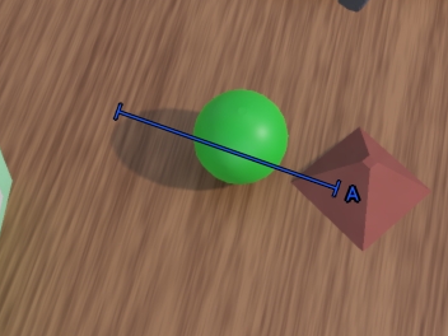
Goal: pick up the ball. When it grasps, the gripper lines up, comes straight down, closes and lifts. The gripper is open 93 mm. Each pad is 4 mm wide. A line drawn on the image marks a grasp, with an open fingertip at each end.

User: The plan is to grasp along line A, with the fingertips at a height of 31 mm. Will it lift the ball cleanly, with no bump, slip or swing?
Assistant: No.
